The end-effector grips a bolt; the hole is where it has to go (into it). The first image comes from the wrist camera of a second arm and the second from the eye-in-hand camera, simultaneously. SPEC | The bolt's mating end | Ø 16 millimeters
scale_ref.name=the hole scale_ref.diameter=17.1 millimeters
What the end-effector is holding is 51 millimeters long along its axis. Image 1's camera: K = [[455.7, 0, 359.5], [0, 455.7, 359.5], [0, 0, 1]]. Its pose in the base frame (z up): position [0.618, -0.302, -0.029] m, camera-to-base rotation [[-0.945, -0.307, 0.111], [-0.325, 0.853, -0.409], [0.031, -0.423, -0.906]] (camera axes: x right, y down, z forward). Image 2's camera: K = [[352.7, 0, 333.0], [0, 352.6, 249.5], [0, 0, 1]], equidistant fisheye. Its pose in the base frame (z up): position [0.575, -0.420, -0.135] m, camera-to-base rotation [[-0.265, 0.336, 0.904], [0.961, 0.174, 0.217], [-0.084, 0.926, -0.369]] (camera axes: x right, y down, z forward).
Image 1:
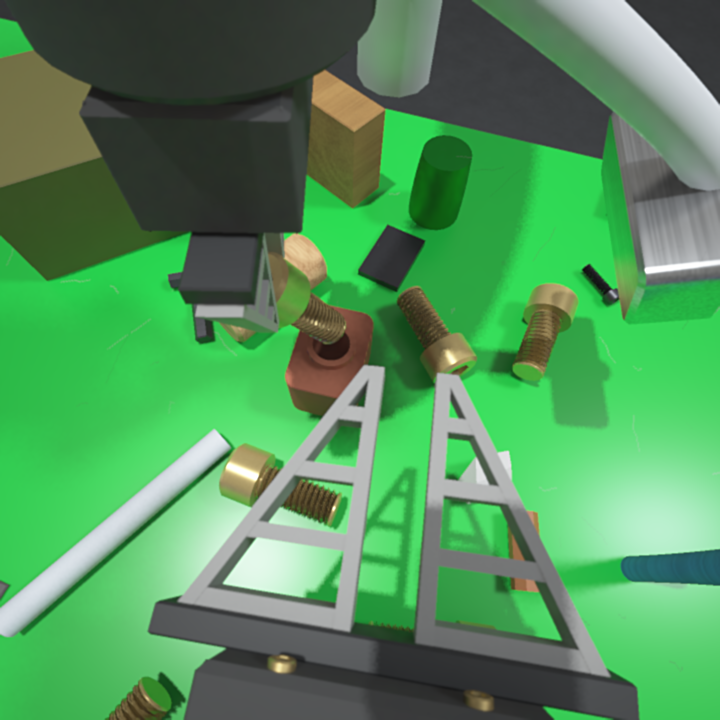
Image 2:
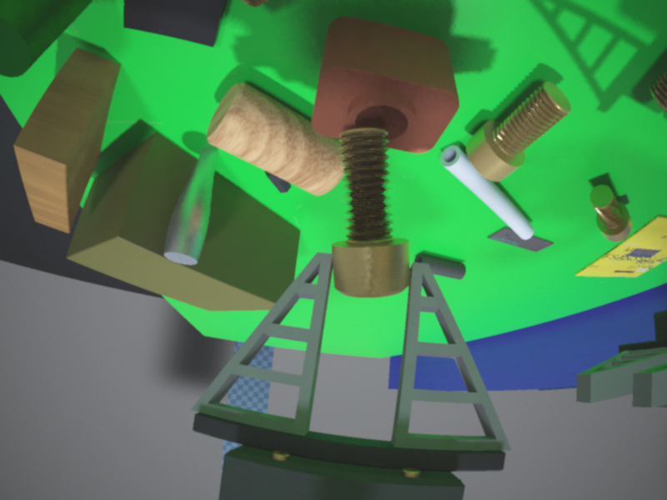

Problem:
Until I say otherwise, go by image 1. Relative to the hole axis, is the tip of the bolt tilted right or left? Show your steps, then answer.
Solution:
Tip at (331, 328)
30 mm back along its center line: (291, 303)
If it were straight, that would be at (329, 290)
The difference has a component of 38.5 px left
At about 2.55 px/mm, that's 38.5 / 2.55 = 15.1 mm
Its rear end leans asin(15.1 / 30) = 30° that way, so its tip points right
Answer: right

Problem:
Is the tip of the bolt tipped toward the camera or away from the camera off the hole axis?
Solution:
away

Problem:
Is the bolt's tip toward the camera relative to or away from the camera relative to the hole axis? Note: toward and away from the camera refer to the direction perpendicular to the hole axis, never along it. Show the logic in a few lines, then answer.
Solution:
Image 1: tip at (331, 328), hole at (331, 343)
Image 2: tip at (363, 132), hole at (381, 123)
Let g be the gap along the axis, d the offset away from image 1's camera, and s the offset to the right in image 1
s ≈ 0.4 mm
In image 1 it looks 7.0 mm out along the axis: 0.46 g + 0.89 d = 7.0
In image 2 it looks 2.8 mm out along the axis: 0.74 g + 0.02 d - 0.68 s = 2.8
Solving: g = 4.0 mm, d = 5.8 mm
Answer: away
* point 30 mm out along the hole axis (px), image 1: (329, 309)
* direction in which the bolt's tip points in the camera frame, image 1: [0.47, 0.27, 0.84]
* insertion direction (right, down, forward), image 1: [-0.03, 0.42, 0.91]
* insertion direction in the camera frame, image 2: [0.08, -0.93, 0.37]
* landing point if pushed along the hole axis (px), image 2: (363, 123)
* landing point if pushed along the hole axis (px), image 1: (331, 332)
